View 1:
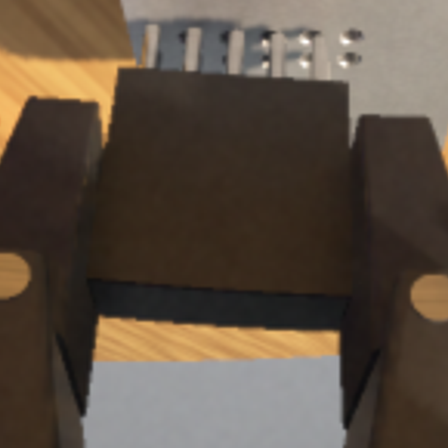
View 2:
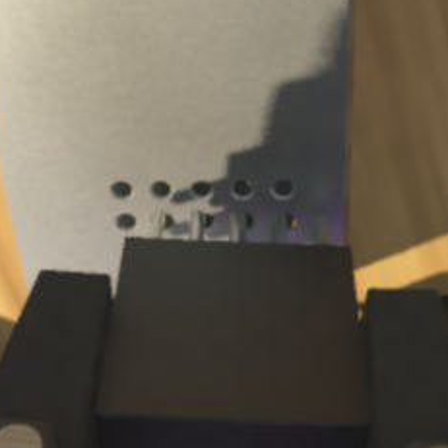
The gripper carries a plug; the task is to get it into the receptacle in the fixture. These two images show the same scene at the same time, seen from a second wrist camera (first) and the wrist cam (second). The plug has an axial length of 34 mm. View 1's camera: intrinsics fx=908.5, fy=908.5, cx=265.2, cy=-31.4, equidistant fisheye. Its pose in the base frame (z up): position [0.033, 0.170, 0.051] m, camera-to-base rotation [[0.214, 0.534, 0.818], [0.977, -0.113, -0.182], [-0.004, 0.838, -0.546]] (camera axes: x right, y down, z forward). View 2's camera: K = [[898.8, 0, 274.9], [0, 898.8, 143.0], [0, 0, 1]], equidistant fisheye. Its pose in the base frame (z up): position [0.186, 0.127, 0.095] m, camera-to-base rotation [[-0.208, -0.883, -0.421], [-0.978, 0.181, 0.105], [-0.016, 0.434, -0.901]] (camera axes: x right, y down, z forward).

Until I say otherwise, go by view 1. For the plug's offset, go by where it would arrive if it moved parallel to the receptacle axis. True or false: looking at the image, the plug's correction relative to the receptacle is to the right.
True

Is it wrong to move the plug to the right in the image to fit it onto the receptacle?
No

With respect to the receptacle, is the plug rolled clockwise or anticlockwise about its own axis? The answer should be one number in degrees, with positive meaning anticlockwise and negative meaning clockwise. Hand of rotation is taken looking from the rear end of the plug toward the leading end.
-5

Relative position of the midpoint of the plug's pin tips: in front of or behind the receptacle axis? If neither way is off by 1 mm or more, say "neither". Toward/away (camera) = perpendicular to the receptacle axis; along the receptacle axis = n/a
in front

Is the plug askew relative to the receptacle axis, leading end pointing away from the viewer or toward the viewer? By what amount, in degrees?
2° away

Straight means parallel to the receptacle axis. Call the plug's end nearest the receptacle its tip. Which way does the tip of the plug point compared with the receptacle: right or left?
Right

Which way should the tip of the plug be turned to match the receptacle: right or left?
Left
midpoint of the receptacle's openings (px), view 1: (271, 49)
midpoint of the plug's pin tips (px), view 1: (235, 47)
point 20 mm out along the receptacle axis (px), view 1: (270, 191)
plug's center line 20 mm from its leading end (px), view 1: (225, 190)
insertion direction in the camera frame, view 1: [0.01, -0.77, 0.64]
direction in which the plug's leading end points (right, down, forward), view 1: [0.04, -0.74, 0.67]
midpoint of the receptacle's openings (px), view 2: (203, 206)
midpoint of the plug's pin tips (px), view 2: (237, 233)
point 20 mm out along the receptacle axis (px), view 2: (189, 314)
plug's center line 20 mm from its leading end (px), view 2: (234, 349)
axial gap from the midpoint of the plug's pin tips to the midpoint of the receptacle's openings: 2 mm
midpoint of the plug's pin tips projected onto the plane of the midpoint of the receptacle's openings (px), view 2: (238, 224)
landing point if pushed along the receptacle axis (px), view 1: (236, 36)
